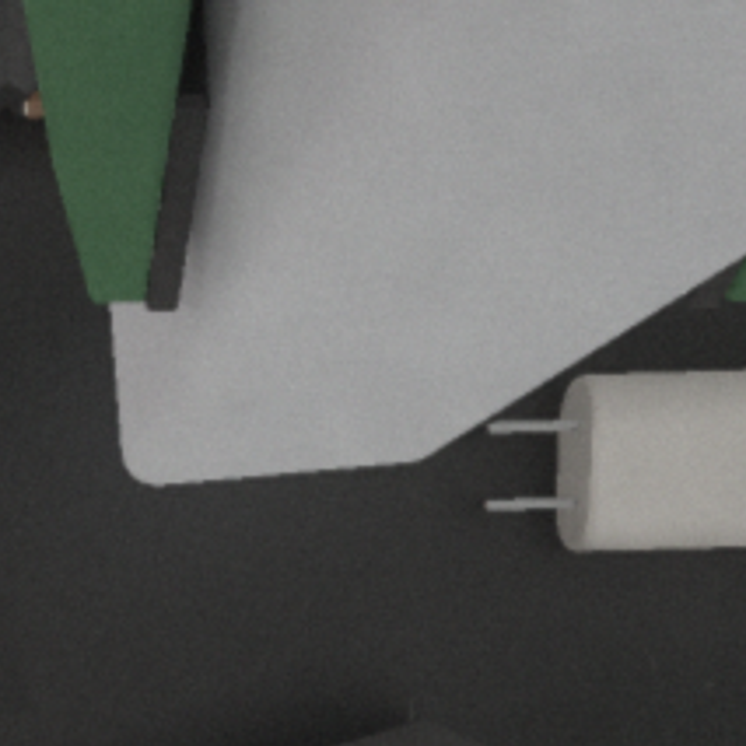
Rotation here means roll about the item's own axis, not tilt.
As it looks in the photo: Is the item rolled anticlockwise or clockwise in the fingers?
anticlockwise
